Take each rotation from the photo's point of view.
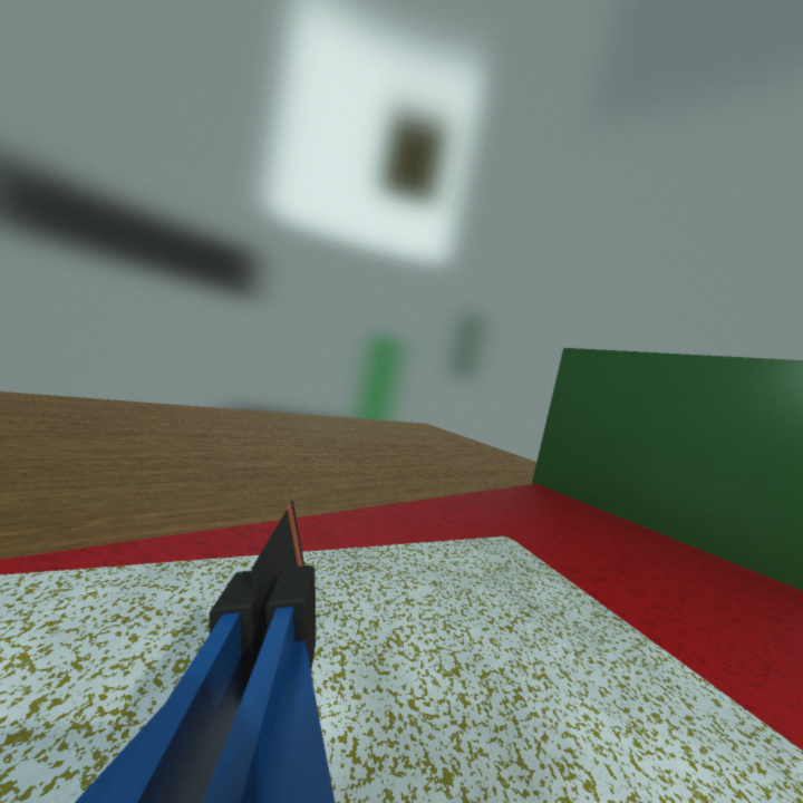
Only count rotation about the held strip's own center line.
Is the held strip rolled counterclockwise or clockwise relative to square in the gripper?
Counterclockwise
